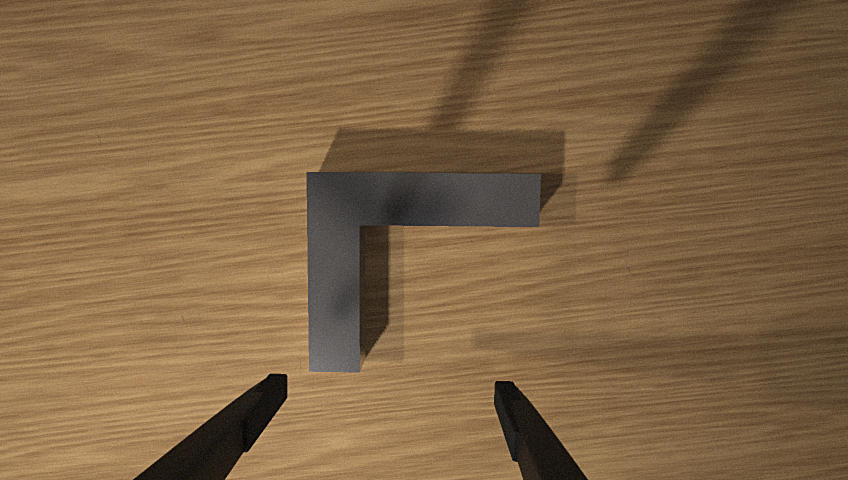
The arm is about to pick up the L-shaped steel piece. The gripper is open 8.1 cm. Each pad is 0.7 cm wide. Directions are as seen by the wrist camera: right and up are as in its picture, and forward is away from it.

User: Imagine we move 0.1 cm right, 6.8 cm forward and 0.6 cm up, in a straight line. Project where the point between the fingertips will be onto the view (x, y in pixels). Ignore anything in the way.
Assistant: [401, 335]

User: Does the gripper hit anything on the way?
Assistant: Yes

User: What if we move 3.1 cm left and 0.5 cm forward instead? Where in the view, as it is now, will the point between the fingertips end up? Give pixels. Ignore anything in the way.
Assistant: [313, 385]

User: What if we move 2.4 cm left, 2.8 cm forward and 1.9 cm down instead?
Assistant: [342, 409]
